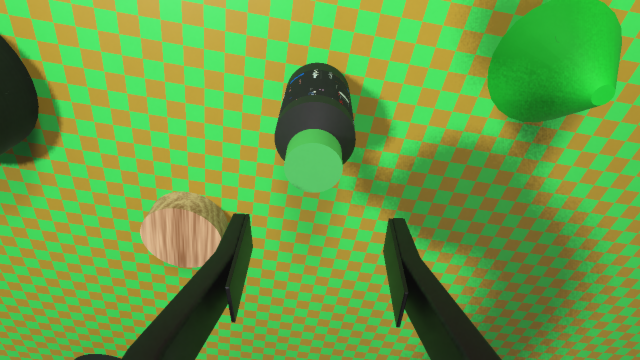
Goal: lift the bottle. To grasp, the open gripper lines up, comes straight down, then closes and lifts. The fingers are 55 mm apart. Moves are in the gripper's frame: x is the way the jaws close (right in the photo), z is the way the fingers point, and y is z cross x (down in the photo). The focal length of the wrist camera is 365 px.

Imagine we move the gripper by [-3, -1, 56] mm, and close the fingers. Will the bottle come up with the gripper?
Yes.
